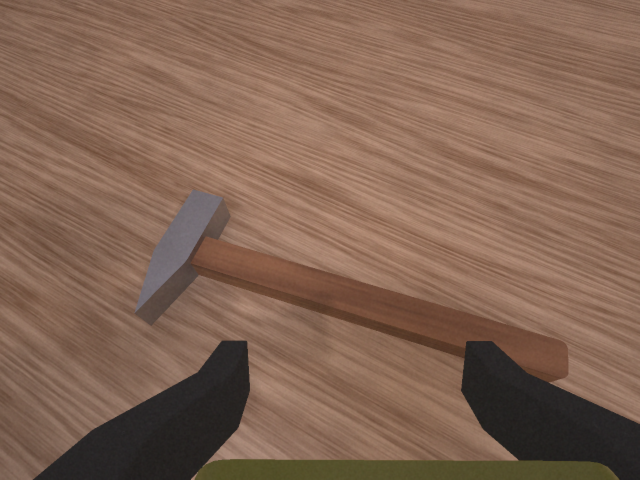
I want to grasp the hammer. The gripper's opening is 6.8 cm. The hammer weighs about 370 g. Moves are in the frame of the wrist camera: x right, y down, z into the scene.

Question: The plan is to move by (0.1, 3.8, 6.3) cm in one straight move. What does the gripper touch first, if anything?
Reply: Nothing
